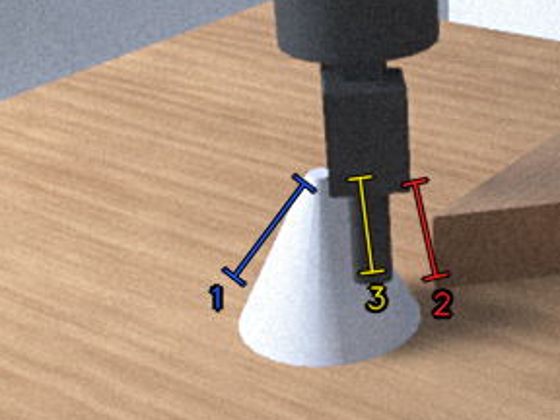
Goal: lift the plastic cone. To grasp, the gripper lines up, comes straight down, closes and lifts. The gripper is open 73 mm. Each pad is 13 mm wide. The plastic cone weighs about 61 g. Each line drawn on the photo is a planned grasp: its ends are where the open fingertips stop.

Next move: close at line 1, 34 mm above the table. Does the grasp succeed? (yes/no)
no
